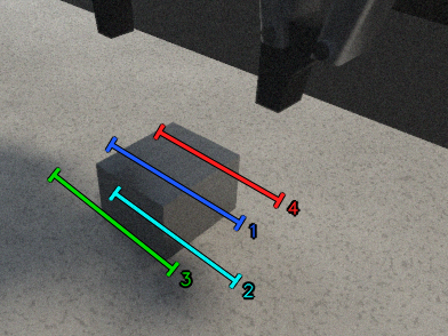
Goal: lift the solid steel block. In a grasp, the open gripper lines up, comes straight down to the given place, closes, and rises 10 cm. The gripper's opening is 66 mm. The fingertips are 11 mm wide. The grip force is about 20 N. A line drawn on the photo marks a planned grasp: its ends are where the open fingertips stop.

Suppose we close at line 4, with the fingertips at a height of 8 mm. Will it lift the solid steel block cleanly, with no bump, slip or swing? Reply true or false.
false
